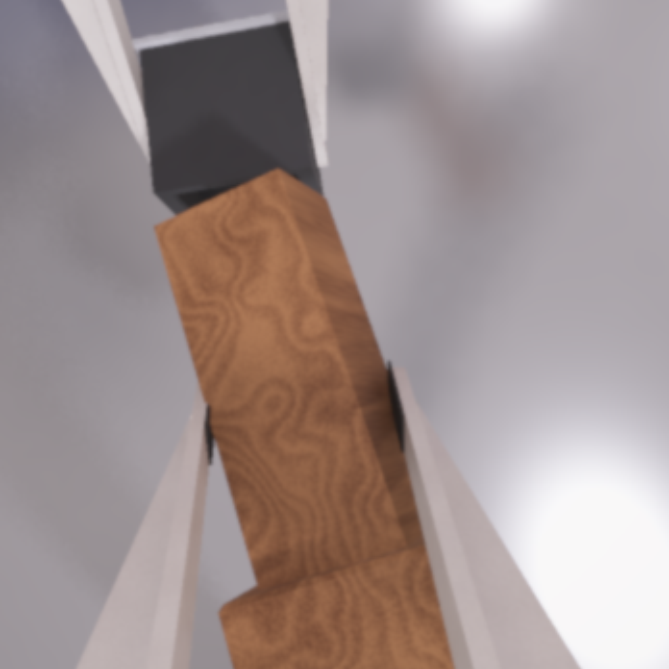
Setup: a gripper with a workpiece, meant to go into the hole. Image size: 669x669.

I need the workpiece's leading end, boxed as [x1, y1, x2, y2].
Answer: [153, 168, 326, 247]

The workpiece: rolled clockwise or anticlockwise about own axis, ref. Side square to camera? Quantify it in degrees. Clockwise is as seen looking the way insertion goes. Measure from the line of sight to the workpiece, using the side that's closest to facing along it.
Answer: anticlockwise, 20°

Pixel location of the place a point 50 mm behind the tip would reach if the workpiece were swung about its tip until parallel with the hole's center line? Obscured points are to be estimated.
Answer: (271, 429)

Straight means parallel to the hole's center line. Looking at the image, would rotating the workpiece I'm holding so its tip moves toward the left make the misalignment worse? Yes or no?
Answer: Yes

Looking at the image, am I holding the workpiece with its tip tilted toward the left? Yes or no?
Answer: Yes

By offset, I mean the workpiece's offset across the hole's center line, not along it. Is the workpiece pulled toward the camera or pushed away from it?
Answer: pulled

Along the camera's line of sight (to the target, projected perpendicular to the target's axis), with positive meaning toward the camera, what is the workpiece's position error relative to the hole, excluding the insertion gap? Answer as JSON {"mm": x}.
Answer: {"mm": 37.4}

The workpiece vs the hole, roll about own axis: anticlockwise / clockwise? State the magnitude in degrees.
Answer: anticlockwise, 14°

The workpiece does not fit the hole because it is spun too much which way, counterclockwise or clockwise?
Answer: counterclockwise

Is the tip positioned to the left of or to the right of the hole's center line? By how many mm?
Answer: left, 0.7 mm

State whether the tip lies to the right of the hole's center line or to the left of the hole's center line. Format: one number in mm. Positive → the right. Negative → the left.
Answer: -0.7

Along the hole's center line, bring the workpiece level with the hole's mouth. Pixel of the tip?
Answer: (237, 156)

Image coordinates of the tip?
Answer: (244, 211)

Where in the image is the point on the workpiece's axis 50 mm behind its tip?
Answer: (311, 419)

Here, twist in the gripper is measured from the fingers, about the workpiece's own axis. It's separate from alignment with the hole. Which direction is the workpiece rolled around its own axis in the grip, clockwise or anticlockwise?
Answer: anticlockwise

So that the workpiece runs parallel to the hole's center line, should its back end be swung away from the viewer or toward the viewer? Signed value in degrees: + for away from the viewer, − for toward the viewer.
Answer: 3

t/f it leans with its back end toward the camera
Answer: true

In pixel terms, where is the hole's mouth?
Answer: (246, 202)

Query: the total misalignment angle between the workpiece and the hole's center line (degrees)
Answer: 11°
